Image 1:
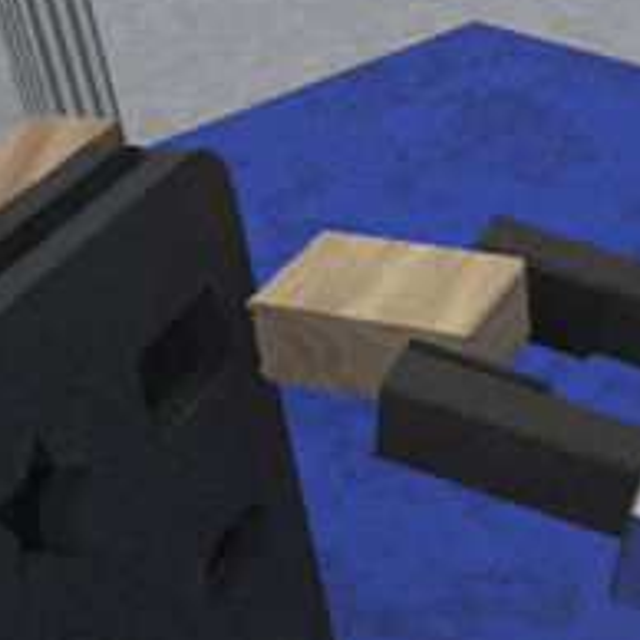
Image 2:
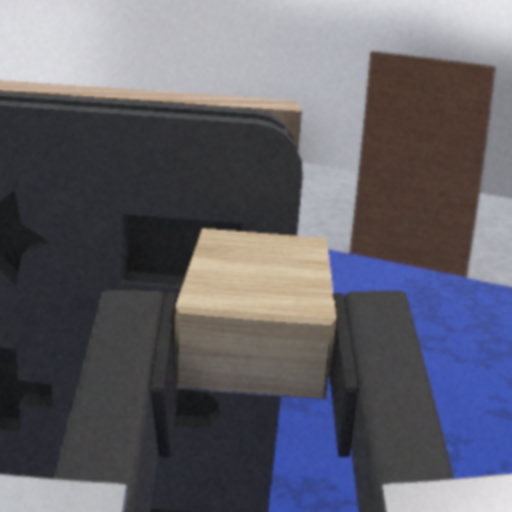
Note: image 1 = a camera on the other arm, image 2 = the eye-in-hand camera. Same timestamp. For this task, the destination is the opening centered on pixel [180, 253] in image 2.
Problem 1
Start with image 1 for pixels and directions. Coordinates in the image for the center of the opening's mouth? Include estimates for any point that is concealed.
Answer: (187, 361)

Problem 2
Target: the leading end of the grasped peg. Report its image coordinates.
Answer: (291, 302)

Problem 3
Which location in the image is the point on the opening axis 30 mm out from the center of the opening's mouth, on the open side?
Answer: (337, 376)

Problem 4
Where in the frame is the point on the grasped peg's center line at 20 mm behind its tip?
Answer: (385, 317)

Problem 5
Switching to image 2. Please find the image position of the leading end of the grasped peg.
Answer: (262, 266)

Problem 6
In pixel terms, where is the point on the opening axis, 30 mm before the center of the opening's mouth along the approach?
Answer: (170, 301)

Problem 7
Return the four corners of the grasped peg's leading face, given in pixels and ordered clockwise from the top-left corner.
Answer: (206, 231), (322, 240), (316, 300), (203, 291)

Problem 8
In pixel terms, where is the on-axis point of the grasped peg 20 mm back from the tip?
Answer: (258, 302)

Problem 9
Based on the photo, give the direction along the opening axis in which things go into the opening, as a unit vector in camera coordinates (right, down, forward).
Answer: [-0.02, -0.17, 0.99]

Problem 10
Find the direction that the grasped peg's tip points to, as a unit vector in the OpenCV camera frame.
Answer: [0.05, -0.19, 0.98]

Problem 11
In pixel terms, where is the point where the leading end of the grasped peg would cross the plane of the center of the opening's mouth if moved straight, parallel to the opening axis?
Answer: (260, 249)

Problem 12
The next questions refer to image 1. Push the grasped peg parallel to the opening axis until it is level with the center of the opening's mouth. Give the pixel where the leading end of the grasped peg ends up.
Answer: (234, 297)

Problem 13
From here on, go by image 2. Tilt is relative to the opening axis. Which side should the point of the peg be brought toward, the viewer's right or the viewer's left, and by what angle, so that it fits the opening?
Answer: The viewer's left, 4°

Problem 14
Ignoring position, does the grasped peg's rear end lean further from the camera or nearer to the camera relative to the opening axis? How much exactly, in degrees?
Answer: 2° further

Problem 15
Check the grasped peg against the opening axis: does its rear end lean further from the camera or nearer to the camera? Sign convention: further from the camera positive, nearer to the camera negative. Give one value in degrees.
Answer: 2

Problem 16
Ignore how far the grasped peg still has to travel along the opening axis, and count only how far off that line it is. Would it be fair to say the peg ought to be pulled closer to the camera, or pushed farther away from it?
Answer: pushed

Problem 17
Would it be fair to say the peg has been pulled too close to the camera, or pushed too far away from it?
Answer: pulled

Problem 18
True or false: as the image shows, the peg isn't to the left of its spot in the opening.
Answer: True

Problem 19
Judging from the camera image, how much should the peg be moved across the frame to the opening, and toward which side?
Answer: 19.4 mm toward the left

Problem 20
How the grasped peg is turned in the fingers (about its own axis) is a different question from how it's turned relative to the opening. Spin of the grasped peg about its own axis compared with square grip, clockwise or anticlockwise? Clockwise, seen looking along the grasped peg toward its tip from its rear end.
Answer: clockwise
